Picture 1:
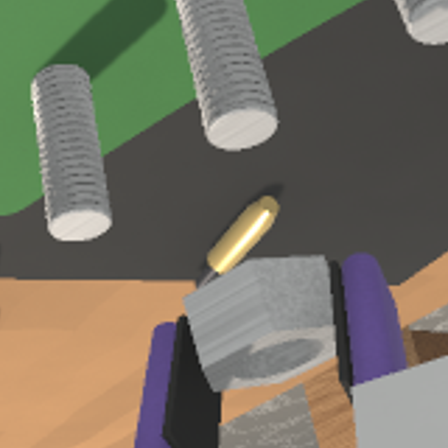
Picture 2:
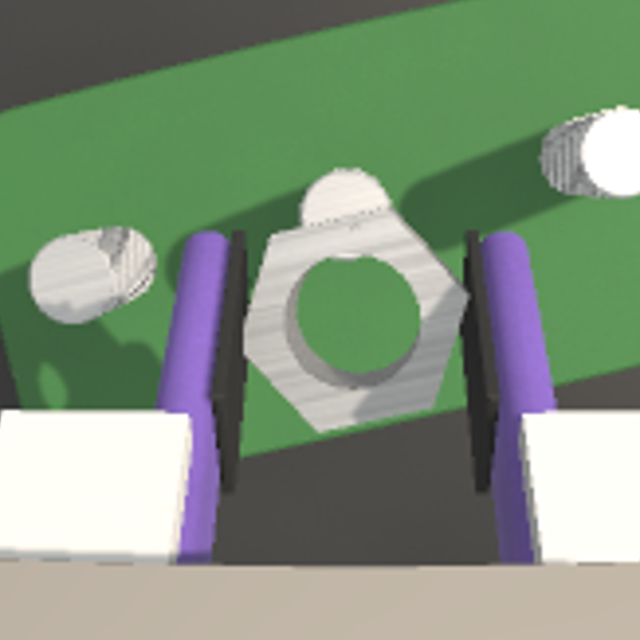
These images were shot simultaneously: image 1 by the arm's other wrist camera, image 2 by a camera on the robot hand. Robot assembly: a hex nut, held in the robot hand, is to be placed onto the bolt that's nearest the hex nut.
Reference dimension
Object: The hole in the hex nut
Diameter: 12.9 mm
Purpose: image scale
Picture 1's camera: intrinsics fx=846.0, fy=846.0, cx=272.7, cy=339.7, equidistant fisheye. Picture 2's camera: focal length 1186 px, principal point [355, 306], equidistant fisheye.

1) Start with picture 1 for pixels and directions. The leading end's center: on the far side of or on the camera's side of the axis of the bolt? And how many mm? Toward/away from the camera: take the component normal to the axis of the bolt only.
camera's side, 8.2 mm
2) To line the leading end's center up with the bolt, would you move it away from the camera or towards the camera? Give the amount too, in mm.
away, 8.2 mm
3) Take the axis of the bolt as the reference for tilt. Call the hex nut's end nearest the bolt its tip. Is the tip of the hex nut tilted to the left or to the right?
The tip is tilted to the left.
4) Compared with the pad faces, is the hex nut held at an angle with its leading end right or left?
left
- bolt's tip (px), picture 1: [243, 130]
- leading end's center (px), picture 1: [256, 291]
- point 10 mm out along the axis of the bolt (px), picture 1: [257, 183]
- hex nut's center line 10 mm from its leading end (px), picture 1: [277, 358]
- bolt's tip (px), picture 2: [345, 215]
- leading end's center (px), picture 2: [359, 310]
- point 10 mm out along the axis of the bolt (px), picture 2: [345, 217]
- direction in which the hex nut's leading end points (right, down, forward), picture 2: [0.07, -0.10, 0.99]
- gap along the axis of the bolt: 30.5 mm
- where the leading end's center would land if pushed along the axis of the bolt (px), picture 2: [358, 285]
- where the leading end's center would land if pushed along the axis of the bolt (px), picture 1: [211, 109]
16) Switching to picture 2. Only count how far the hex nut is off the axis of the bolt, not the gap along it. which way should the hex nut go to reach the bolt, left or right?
left
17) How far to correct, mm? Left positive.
1.6 mm
